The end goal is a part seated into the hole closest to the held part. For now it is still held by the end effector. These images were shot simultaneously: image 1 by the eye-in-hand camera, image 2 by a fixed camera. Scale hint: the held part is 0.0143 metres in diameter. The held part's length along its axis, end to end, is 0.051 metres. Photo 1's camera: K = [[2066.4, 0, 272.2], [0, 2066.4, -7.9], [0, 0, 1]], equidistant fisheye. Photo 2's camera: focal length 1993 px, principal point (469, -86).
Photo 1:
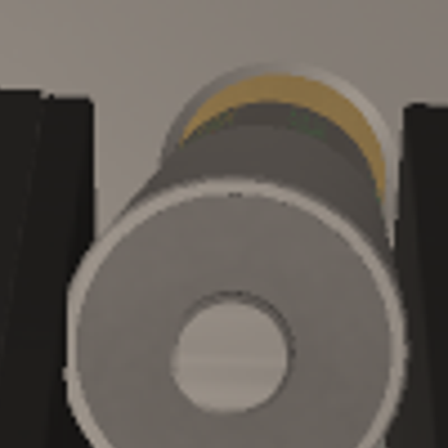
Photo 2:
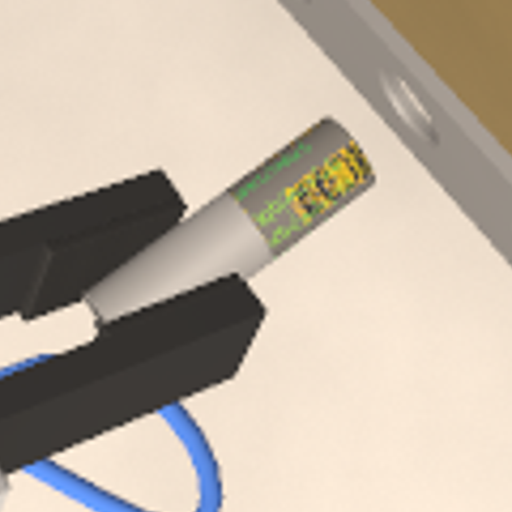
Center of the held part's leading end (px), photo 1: (269, 211)
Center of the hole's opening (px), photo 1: (278, 182)
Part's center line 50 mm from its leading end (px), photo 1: (233, 351)
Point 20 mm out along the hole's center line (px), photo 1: (274, 215)
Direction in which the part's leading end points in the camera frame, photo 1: [0.03, -0.01, 1.00]
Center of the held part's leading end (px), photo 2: (351, 149)
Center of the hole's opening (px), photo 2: (408, 107)
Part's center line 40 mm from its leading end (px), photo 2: (158, 292)
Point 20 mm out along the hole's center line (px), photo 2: (314, 174)
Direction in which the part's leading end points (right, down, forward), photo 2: [0.77, -0.55, 0.31]
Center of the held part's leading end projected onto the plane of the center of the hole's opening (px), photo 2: (409, 107)
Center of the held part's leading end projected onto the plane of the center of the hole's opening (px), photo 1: (272, 191)

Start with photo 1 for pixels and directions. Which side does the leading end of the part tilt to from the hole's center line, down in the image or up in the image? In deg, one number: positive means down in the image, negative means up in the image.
0

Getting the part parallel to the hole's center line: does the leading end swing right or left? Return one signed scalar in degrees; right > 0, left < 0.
-1

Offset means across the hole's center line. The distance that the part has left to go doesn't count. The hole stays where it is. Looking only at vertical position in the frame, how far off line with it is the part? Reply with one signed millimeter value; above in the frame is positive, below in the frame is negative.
-0.6 mm

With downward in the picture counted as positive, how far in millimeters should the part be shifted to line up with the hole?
-0.6 mm

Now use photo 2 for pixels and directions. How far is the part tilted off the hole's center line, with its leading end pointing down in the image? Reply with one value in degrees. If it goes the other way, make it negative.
-1

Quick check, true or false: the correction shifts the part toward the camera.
False

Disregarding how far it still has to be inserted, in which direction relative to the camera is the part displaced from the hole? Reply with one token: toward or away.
toward
